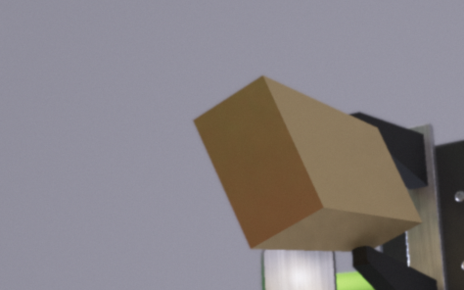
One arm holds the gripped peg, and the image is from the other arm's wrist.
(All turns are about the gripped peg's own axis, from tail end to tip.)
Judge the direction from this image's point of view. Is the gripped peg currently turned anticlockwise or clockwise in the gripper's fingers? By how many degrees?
anticlockwise, 18°
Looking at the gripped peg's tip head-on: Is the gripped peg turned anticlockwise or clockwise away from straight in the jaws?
anticlockwise
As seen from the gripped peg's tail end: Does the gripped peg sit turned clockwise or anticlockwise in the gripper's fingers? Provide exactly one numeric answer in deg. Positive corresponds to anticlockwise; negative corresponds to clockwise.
-18
